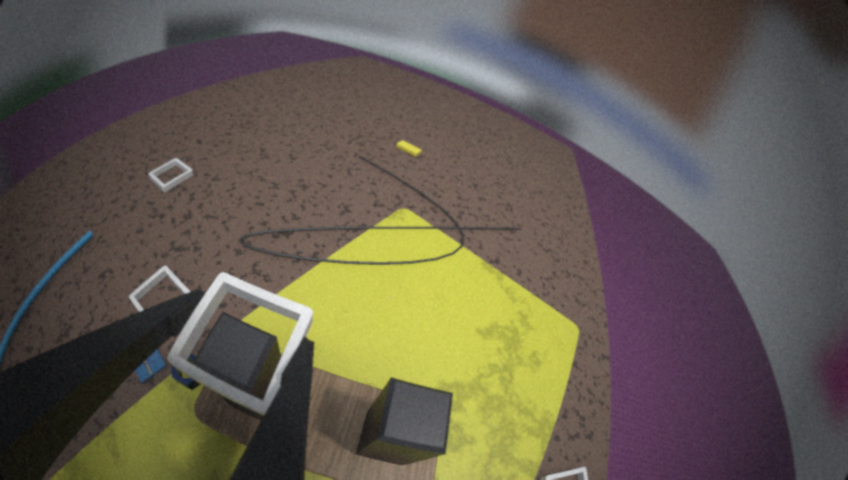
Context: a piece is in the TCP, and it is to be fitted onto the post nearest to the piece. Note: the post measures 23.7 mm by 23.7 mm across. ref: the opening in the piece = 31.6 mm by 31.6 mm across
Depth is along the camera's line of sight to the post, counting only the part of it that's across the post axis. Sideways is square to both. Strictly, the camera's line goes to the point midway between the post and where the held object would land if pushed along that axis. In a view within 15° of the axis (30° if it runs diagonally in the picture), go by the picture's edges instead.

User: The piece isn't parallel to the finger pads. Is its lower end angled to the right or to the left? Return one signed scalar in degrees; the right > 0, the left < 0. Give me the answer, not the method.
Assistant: 1

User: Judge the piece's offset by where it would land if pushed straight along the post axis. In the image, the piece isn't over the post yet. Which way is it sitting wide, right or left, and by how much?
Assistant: Right, 3.9 mm

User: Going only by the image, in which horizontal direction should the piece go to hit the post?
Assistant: Leftward
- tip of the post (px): (232, 348)
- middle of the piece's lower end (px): (243, 344)
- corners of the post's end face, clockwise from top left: (223, 314), (269, 336), (246, 385), (196, 359)
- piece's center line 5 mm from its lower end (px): (239, 337)
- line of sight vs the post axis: 27°
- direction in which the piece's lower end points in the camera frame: [-0.28, 0.68, 0.67]
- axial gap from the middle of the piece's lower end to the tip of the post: 2.8 mm
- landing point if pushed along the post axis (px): (244, 347)
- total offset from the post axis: 4.2 mm
